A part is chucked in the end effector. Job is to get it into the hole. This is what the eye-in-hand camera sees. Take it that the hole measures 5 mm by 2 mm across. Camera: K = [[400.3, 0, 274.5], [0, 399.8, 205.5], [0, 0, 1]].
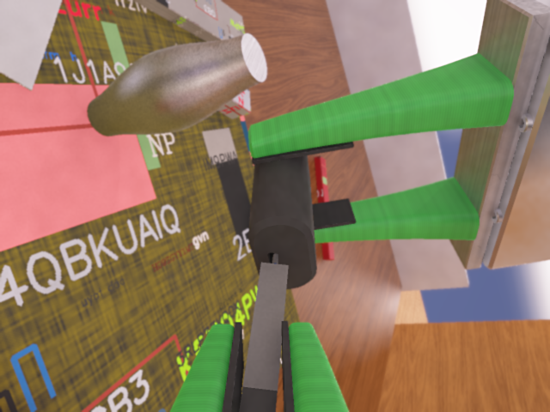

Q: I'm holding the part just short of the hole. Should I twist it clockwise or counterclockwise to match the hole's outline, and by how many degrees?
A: Counterclockwise, 12 degrees.

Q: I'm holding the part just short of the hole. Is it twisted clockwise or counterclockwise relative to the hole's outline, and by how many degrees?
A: Clockwise, 12 degrees.

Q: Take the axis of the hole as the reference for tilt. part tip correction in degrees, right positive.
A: -4

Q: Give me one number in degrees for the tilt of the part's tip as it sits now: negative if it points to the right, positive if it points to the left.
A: -4°

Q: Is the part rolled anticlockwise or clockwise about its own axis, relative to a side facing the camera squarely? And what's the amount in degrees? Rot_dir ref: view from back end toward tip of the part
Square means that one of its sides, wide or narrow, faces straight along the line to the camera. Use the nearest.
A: 1° anticlockwise

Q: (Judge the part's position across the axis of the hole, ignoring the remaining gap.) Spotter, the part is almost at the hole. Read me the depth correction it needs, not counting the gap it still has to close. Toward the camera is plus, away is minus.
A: -1 mm

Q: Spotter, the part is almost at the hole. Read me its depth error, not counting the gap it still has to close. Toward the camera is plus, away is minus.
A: +1 mm
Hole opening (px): (272, 258)
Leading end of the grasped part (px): (275, 258)
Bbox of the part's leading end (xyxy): [272, 253, 278, 263]
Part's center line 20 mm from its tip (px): (267, 328)
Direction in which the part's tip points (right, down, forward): [0.09, -0.69, 0.72]
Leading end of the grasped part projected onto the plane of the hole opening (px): (275, 256)
